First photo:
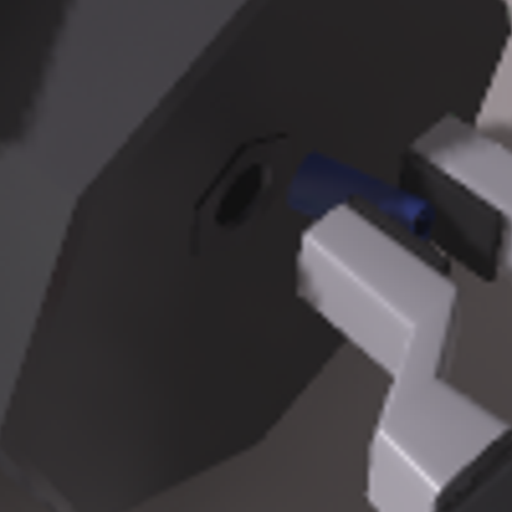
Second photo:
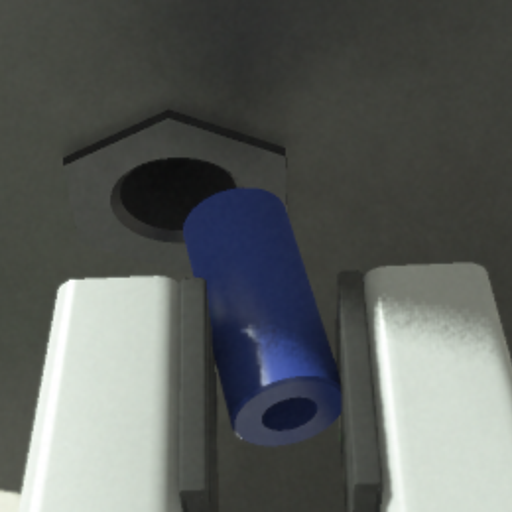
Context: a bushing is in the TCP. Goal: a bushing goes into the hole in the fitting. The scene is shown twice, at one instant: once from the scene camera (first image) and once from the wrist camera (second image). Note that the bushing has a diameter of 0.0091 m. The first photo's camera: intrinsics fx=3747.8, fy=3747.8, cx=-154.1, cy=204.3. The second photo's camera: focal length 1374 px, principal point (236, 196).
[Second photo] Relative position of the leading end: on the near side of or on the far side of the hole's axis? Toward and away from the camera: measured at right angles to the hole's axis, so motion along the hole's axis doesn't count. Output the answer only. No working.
Near side

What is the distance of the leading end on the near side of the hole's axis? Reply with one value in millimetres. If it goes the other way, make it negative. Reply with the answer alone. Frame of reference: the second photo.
5.6

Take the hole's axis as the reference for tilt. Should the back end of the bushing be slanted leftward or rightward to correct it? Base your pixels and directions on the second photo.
It should be slanted leftward.

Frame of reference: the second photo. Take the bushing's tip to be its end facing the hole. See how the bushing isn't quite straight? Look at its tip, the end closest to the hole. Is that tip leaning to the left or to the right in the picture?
Left

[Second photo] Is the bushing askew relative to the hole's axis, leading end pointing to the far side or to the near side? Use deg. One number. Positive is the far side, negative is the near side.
3

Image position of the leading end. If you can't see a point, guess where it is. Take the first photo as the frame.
(303, 179)

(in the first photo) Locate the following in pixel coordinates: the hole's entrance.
(243, 196)

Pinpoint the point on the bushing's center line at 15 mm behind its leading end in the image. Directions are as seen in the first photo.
(392, 219)

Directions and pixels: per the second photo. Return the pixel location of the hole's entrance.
(178, 201)

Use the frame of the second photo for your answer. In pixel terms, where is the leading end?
(235, 224)

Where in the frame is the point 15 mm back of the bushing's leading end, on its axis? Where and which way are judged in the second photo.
(275, 364)

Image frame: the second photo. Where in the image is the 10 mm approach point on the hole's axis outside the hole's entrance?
(178, 290)

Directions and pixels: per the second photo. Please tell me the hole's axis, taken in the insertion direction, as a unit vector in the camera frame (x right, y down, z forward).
[-0.02, -0.78, 0.63]

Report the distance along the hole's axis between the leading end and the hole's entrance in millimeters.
7.0 mm

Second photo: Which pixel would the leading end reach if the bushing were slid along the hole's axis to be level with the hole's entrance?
(233, 162)

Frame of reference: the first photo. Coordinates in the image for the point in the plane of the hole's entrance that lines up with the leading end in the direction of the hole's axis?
(268, 154)
